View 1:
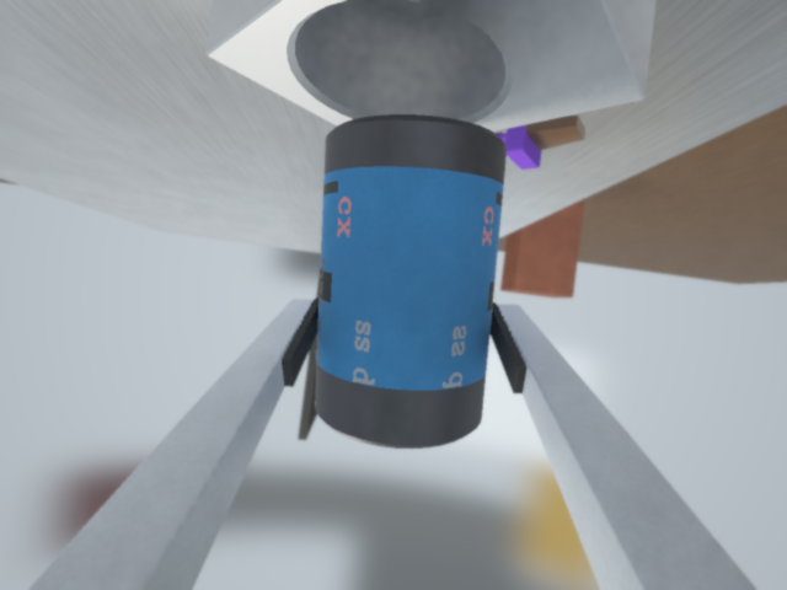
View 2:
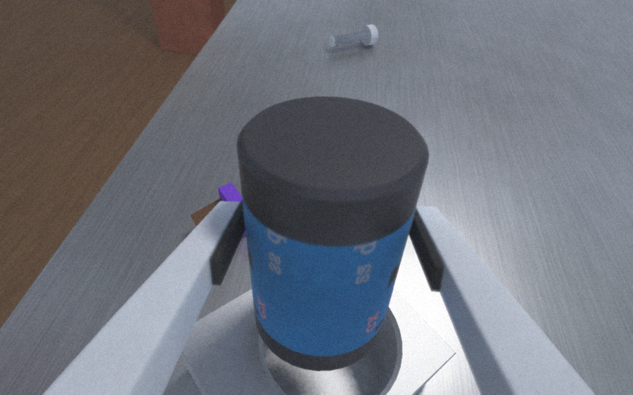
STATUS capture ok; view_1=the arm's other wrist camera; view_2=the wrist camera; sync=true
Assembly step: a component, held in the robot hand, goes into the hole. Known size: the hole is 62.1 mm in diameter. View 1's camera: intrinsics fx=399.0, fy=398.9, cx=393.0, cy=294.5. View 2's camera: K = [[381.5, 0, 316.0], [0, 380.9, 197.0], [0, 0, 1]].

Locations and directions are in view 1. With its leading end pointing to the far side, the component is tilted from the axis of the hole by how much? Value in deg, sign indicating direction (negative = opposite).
-8
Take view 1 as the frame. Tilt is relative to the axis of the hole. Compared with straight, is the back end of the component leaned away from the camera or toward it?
Away from the camera
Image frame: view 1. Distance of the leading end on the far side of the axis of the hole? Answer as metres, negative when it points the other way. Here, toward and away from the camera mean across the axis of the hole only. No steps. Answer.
+0.004
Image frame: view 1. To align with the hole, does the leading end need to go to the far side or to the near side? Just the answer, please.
Near side
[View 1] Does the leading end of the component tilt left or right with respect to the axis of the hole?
Left
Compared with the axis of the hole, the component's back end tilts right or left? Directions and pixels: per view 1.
Right
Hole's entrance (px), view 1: (398, 82)
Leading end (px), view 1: (415, 141)
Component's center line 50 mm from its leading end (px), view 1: (405, 300)
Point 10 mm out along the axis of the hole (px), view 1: (394, 115)
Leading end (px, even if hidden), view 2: (319, 310)
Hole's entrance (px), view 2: (331, 336)
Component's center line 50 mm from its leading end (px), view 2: (325, 228)
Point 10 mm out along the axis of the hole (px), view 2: (334, 327)
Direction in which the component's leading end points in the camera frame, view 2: [-0.04, 0.77, 0.64]
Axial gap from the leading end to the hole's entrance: 0.015 m
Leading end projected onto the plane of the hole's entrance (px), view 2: (315, 325)
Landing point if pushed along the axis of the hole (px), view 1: (421, 93)
